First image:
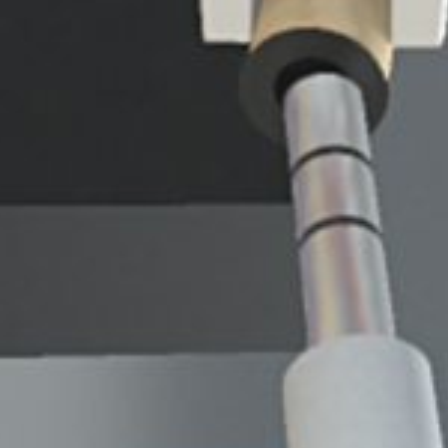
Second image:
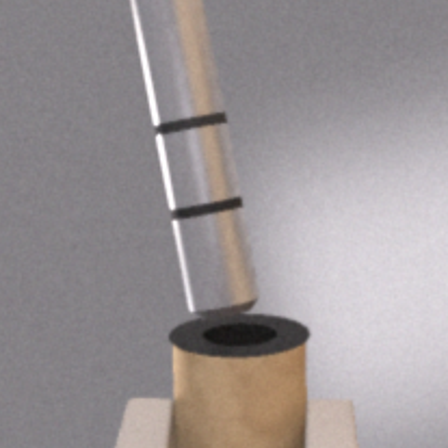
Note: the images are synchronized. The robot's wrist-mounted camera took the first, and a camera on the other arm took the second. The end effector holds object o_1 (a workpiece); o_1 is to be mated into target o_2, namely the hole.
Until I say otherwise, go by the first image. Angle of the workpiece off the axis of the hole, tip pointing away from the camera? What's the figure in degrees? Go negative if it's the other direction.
-8
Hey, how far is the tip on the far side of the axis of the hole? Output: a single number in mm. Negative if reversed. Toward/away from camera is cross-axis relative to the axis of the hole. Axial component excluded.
-1.3
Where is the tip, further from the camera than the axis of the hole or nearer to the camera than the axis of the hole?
nearer
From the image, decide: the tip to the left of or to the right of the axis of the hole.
right
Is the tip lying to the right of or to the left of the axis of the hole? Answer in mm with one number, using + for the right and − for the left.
+0.8
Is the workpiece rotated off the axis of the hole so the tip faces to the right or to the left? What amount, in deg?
left, 12°
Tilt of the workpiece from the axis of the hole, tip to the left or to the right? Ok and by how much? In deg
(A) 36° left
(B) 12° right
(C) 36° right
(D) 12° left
D
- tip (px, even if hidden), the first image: [322, 95]
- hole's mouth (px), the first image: [313, 90]
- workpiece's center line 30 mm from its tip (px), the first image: [357, 382]
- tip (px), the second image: [226, 313]
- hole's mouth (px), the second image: [239, 334]
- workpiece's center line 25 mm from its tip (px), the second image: [173, 34]
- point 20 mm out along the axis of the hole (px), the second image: [235, 113]
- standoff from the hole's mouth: 2.3 mm
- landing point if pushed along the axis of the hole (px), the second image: [227, 338]
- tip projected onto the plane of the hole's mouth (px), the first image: [325, 79]
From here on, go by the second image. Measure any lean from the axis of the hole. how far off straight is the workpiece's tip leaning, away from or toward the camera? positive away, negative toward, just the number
-11°
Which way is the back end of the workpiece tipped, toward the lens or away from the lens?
Away from the lens
